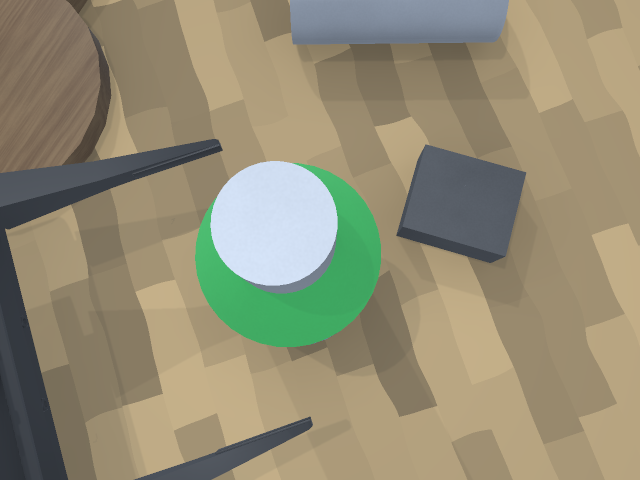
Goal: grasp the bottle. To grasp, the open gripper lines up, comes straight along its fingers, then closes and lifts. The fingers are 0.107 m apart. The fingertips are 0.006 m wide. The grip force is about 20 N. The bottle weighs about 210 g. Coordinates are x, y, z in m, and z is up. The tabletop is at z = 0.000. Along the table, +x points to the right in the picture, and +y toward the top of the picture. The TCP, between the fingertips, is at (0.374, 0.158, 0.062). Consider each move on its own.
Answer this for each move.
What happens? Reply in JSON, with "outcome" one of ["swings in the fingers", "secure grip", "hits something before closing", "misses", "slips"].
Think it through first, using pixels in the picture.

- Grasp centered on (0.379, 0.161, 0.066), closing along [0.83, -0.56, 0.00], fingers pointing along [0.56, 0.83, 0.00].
Open fingertips: (157, 190) and (396, 351)
Their height above the table: 0.066 m
Way in: clear.
The fingers overlap it by 0.023 m from their tips.
Width at the pads: 0.054 m
Once gripped, the pads press on it about 10° from head-on.
Weight: about 210 g
Center of mass: (295, 269)
The pads can hold that.
Answer: {"outcome": "secure grip"}

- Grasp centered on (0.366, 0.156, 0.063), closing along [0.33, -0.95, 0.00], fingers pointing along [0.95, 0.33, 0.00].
Open fingertips: (200, 153) and (287, 424)
Their height above the table: 0.063 m
Way in: clear.
The fingers overlap it by 0.007 m from their tips.
They meet a corner or a slope.
That's too steep for friction to hold.
Answer: {"outcome": "slips"}

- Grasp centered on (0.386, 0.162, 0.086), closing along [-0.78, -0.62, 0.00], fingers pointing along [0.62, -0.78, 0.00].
Open fingertips: (159, 362) and (412, 162)
Their height above the table: 0.086 m
Way in: clear.
The fingers overlap it by 0.027 m from their tips.
Width at the pads: 0.055 m
Once gripped, the pads press on it head-on.
Weight: about 210 g
Center of mass: (295, 269)
The pads can hold that.
Answer: {"outcome": "secure grip"}
